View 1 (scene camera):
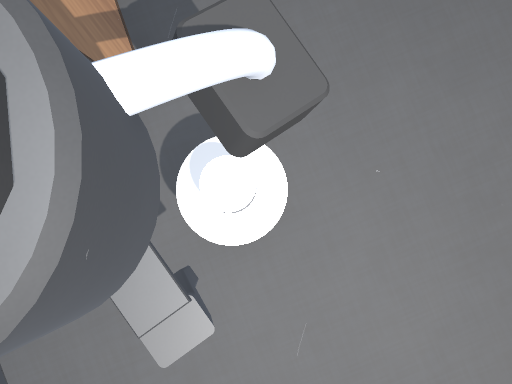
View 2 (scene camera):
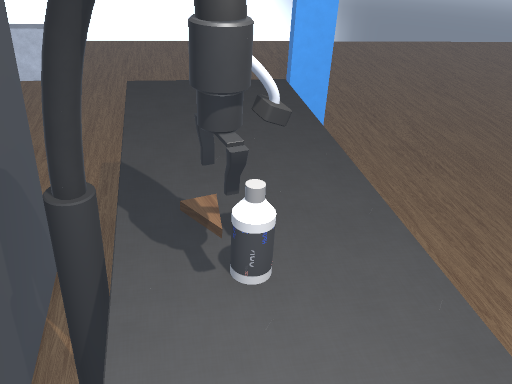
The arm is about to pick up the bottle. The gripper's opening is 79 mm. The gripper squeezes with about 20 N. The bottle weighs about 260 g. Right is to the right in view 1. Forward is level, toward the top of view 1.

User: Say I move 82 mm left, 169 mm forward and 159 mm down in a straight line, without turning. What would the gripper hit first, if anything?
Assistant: The triangular wooden block
